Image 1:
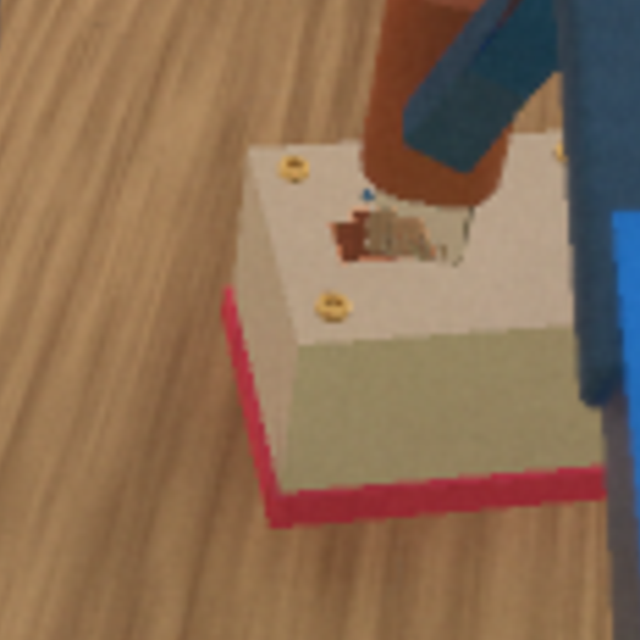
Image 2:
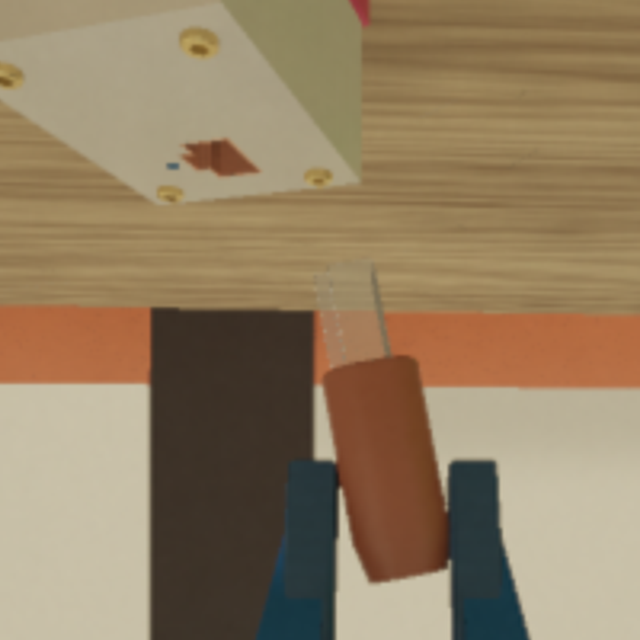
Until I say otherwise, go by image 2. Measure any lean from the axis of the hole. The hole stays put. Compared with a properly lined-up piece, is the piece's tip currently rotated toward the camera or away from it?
The tip is rotated 2° away from the camera.
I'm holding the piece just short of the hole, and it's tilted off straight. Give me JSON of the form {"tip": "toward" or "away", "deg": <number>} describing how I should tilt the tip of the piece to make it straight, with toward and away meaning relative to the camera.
{"tip": "toward", "deg": 2}
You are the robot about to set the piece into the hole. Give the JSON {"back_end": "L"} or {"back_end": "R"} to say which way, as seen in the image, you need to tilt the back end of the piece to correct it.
{"back_end": "L"}
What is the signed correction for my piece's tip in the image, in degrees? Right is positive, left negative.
10°
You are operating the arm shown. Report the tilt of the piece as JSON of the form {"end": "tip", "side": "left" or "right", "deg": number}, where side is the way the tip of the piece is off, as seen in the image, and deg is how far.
{"end": "tip", "side": "left", "deg": 10}
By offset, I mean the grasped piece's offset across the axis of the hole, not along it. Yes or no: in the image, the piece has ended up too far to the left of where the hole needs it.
No
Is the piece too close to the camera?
Yes.
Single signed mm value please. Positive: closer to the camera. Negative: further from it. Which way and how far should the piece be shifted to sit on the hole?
-5.2
